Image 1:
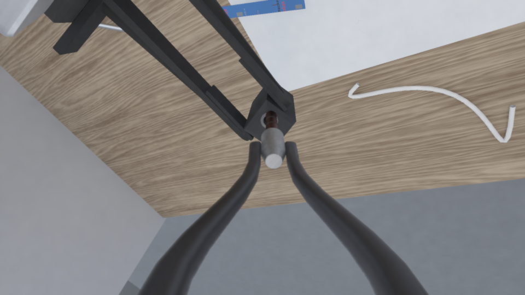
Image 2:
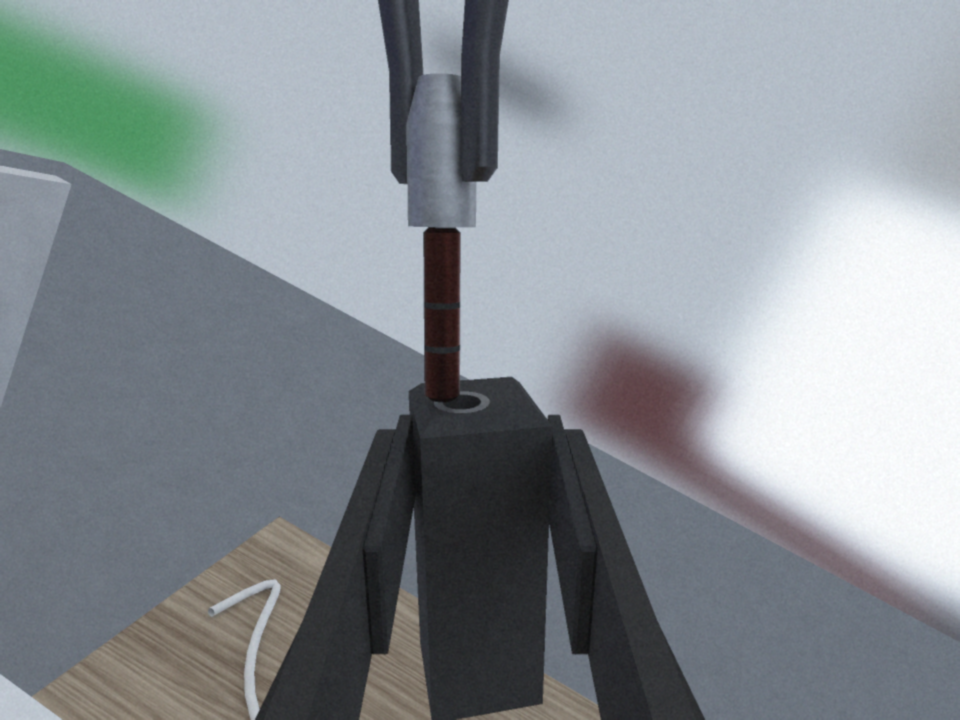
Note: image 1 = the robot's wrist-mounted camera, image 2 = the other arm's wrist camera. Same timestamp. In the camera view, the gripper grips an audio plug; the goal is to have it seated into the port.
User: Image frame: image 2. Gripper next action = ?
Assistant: Swing the audio plug's back end 6° nearer to the camera, pivoting on its tip. Move the audio plug 3.5 mm to the right and 2.0 mm further from the camera. Then guide it straight in.
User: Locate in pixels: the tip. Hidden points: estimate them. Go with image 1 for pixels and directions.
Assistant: (271, 115)
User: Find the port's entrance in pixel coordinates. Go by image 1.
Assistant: (269, 120)
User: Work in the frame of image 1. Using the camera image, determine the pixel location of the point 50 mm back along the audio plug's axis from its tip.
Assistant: (273, 157)
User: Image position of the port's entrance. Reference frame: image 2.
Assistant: (461, 402)
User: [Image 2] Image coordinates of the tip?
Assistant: (442, 398)
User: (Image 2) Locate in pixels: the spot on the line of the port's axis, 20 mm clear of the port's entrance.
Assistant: (460, 294)
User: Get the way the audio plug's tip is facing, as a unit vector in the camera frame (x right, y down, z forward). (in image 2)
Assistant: [-0.01, 0.97, 0.23]
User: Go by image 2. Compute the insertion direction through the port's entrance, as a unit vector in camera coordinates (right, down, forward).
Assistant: [0.01, 0.95, 0.32]
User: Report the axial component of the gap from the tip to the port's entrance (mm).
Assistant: 1.5 mm
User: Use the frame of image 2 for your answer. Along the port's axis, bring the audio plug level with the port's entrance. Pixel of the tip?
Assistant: (442, 406)
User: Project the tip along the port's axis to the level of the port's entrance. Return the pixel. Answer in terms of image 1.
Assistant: (271, 114)
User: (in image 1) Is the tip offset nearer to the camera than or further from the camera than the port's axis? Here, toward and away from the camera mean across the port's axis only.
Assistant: Nearer
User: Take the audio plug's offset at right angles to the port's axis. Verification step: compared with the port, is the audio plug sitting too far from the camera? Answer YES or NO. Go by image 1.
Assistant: NO
